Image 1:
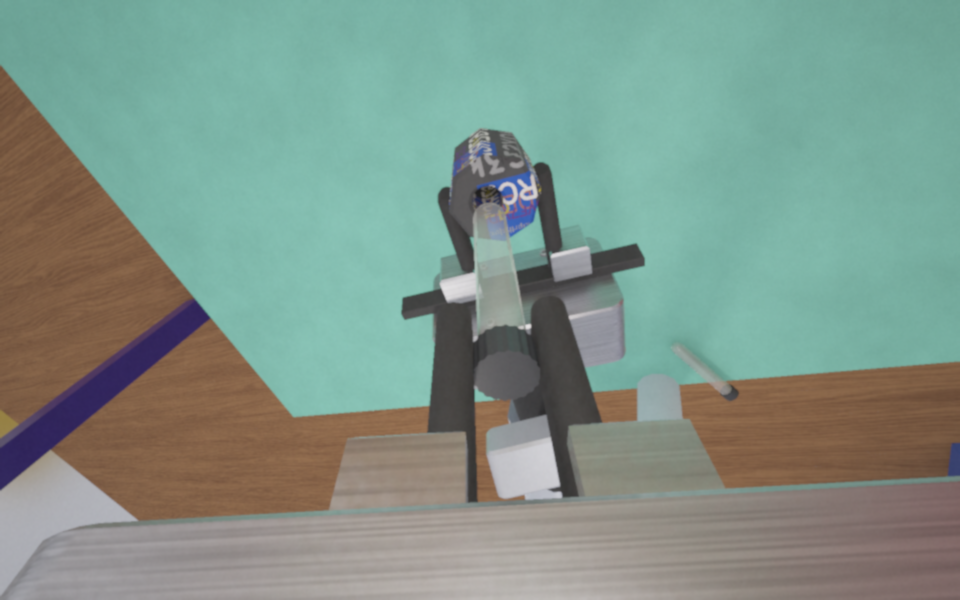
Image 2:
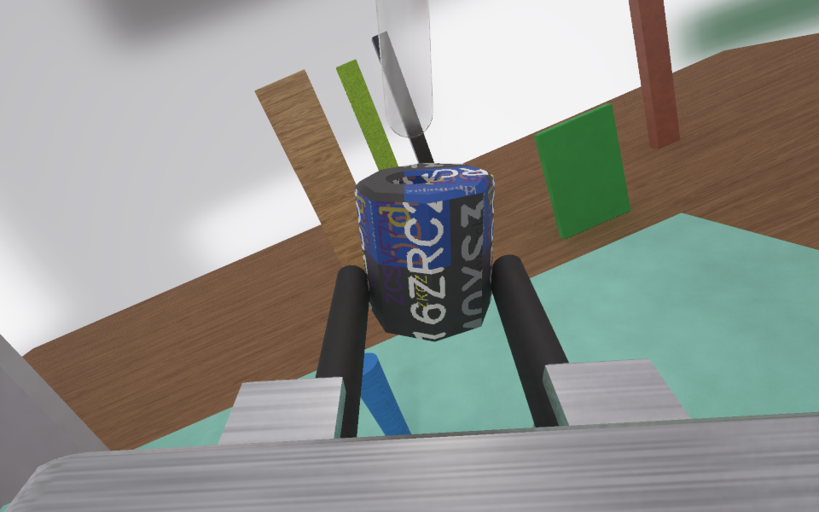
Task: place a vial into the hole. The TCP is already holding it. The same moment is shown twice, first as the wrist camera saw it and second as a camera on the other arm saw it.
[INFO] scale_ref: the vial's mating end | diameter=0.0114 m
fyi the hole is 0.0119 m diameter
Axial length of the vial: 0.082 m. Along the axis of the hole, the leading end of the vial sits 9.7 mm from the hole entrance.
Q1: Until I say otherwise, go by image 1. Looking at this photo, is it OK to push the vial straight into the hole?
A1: Yes. It's lined up and straight, so guide it straight in.
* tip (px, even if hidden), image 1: (488, 212)
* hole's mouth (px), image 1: (487, 202)
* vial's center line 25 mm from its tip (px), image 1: (492, 245)
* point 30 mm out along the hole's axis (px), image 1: (491, 239)
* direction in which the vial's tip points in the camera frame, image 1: [-0.02, -0.57, 0.82]
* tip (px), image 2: (410, 137)
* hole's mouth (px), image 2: (413, 176)
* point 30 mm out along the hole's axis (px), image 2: (405, 41)
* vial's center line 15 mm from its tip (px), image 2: (406, 68)
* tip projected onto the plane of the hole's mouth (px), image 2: (413, 176)
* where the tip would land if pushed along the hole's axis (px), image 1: (487, 202)
